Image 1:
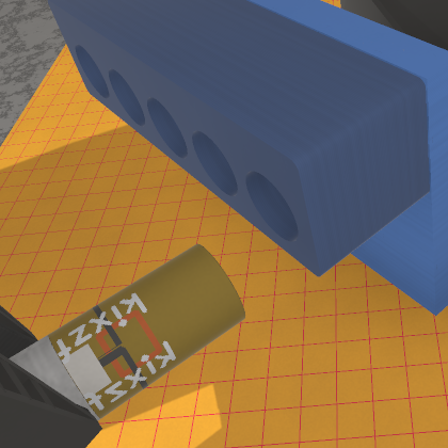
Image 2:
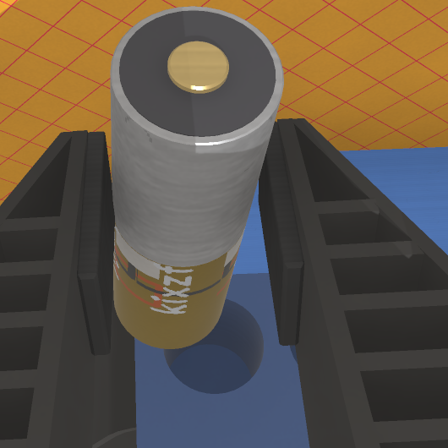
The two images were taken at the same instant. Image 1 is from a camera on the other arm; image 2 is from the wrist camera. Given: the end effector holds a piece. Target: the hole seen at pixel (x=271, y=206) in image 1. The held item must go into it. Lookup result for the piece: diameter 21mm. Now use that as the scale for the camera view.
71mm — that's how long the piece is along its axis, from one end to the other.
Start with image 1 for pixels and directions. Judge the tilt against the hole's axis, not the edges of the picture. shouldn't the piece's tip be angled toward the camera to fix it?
no

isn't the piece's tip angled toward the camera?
yes

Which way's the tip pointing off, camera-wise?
Toward the camera.

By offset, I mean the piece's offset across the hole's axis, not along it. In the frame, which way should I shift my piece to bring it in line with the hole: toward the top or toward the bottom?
top

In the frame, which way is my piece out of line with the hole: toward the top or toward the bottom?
bottom

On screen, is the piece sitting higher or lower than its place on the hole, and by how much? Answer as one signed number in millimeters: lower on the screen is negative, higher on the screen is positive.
-8.0 mm

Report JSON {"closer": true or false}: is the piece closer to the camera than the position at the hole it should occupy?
{"closer": true}

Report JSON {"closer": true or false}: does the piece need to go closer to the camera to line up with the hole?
{"closer": false}

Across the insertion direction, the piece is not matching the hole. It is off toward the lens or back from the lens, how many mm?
Toward the lens, 4.9 mm.

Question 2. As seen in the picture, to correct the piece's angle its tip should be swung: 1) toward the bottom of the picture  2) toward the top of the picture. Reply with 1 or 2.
2
